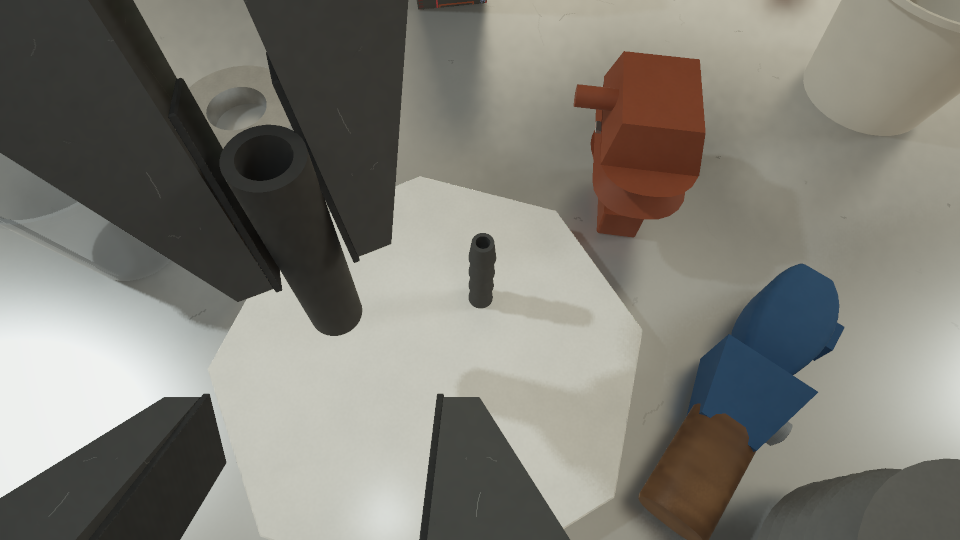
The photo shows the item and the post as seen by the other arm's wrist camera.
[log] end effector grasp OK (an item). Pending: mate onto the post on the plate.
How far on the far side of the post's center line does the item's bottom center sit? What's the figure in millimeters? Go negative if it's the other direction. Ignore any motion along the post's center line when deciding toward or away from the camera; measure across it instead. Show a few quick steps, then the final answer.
Bottom at (336, 312), post at (482, 242)
Gap along the axis ≈ 2.4 mm
Pushed straight on, it lands at (339, 317)
Its miss has a component of 45.5 px towards the camera
Scale that way ≈ 4.07 px/mm
Offset = 45.5 / 4.07 = 11.2 mm
Final answer: -11.2
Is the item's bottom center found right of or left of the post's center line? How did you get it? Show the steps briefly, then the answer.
Bottom at (336, 312), post at (482, 242)
Gap along the axis ≈ 2.4 mm
Pushed straight on, it lands at (339, 317)
Its miss has a component of 155.2 px left
Scale that way ≈ 4.65 px/mm
Offset = 155.2 / 4.65 = 33.4 mm
Final answer: left
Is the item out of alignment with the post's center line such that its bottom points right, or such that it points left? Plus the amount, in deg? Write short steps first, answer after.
Bottom at (336, 312)
30 mm back along its center line: (301, 237)
If it were straight, that would be at (294, 234)
The difference has a component of 7.1 px right
At about 6.67 px/mm, that's 7.1 / 6.67 = 1.1 mm
Its top leans asin(1.1 / 30) = 2° that way, so its bottom points left
Final answer: left, 2°
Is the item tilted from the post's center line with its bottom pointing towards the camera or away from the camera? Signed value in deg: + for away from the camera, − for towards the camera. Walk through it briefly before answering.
Bottom at (336, 312)
30 mm back along its center line: (301, 237)
If it were straight, that would be at (294, 234)
The difference has a component of 4.9 px towards the camera
At about 5.39 px/mm, that's 4.9 / 5.39 = 0.9 mm
Its top leans asin(0.9 / 30) = 2° that way, so its bottom points away from the camera
Final answer: 2
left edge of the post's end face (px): (471, 244)
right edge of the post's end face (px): (494, 240)
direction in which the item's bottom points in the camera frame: [-0.06, 0.45, 0.89]
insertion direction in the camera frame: [-0.02, 0.47, 0.88]
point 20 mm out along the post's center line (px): (485, 188)
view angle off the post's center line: 31°
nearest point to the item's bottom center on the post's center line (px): (483, 236)
